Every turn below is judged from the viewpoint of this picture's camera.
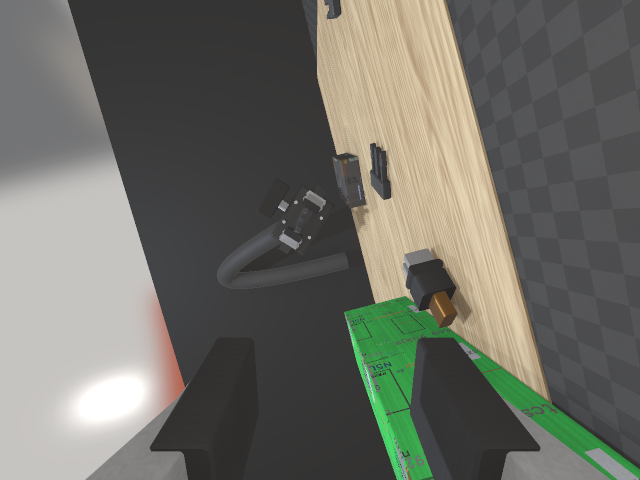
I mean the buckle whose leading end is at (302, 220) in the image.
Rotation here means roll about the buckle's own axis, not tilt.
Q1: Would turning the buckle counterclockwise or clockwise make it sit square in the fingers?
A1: Clockwise
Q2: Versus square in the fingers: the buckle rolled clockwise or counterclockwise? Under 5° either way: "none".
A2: Counterclockwise
